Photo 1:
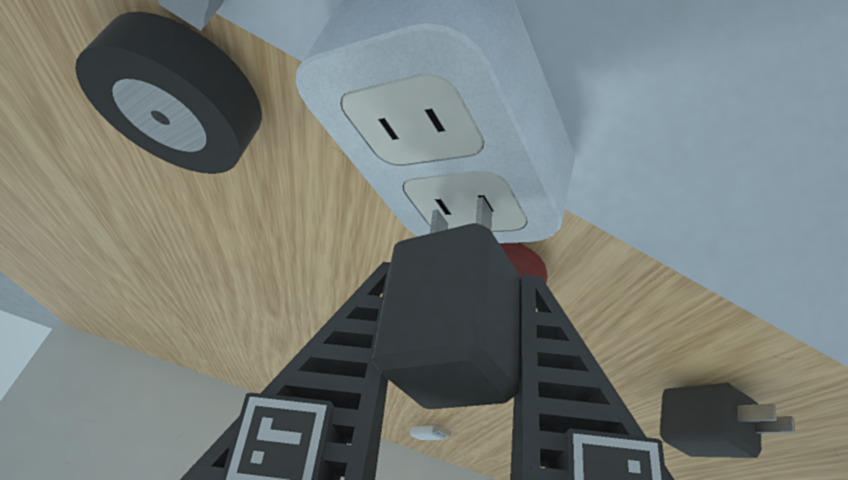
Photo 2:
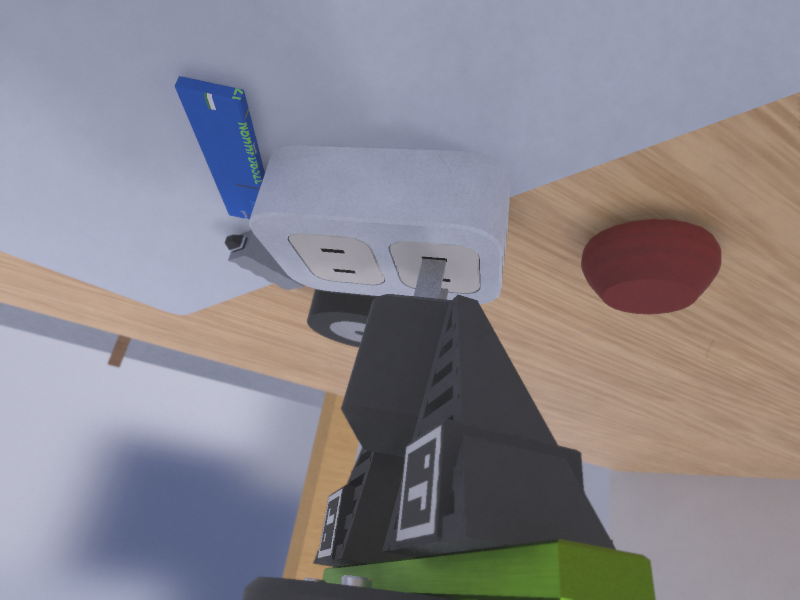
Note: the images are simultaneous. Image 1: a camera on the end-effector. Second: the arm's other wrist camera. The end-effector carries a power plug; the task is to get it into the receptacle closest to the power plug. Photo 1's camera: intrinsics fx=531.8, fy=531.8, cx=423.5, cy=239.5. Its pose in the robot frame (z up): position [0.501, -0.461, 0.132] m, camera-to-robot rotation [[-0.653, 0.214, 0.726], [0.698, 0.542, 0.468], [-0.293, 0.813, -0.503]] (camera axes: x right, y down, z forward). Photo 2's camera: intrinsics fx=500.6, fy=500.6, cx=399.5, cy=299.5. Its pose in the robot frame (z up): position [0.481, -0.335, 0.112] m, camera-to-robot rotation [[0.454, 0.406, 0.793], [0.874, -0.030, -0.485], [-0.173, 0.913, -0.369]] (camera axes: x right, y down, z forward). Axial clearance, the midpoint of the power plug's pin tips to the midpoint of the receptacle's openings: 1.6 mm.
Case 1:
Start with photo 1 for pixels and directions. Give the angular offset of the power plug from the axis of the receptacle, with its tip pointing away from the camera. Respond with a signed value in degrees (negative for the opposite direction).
8
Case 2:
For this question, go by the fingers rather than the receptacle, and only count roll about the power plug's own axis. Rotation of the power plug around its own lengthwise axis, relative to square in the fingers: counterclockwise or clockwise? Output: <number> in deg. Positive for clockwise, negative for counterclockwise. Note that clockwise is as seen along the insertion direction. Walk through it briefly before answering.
Across its tip, its midline runs from (438, 216) to (487, 203)
Square in the fingers, that would run from (435, 208) to (489, 212)
So it's rolled about 28° counterclockwise
Answer: -28
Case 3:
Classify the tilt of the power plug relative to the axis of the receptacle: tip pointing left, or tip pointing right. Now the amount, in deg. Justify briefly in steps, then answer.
Tip at (462, 210)
30 mm back along its center line: (453, 309)
If it were straight, that would be at (429, 311)
The difference has a component of 21.6 px right
At about 4.37 px/mm, that's 21.6 / 4.37 = 4.9 mm
Its tail end leans asin(4.9 / 30) = 9° that way, so its tip points left
Answer: left, 9°
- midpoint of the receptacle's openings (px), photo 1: (464, 205)
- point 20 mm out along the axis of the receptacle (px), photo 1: (443, 269)
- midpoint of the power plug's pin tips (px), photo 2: (436, 274)
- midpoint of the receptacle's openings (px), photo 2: (436, 269)
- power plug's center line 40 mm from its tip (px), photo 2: (407, 407)
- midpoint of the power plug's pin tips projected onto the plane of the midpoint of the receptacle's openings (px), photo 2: (437, 269)
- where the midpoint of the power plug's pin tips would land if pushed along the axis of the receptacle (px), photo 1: (464, 205)
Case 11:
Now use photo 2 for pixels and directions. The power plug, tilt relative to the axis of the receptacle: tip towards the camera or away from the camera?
away
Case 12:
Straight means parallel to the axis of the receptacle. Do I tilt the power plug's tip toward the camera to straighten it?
Yes.
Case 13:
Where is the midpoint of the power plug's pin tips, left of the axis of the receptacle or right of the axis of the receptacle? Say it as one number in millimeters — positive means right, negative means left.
0.1
